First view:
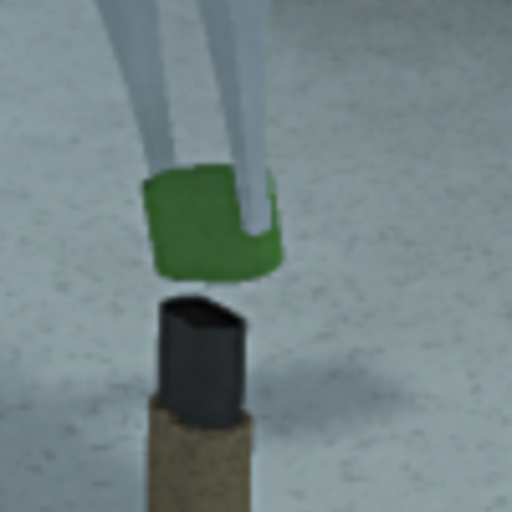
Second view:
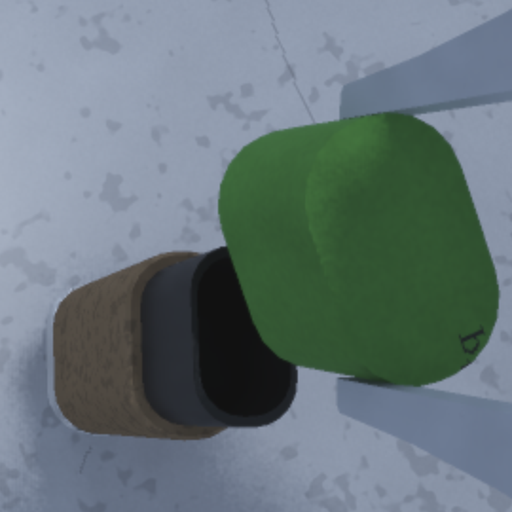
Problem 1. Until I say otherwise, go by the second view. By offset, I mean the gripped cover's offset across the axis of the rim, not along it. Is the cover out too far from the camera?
Yes

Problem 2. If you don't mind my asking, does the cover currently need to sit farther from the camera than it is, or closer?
closer

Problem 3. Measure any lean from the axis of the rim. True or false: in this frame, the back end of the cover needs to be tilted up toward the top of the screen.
True

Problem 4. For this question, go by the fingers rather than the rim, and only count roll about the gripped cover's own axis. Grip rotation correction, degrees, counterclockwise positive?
-21°

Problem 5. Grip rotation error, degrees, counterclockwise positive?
+21°

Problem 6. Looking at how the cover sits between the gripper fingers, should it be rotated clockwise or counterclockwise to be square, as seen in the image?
Clockwise

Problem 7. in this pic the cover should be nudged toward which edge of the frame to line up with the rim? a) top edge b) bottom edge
b

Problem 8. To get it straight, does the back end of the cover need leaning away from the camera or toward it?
Toward the camera

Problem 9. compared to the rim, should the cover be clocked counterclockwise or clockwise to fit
clockwise
